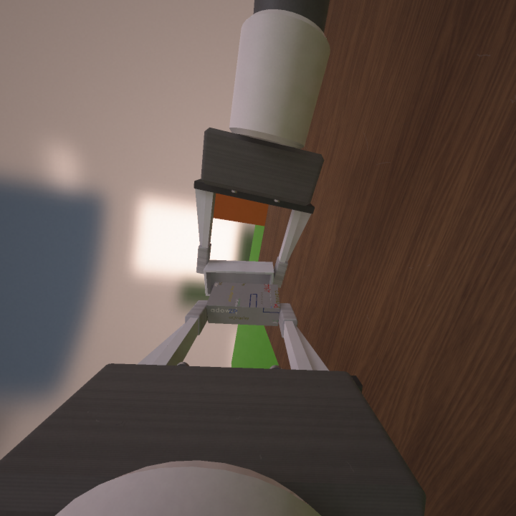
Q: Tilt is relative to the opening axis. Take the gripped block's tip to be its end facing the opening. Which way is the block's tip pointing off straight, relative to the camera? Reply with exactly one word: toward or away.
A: toward

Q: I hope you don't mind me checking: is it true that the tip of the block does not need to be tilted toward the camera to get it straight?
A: Yes

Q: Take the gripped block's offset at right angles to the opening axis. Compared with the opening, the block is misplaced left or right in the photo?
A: Right

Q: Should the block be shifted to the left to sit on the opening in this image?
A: Yes
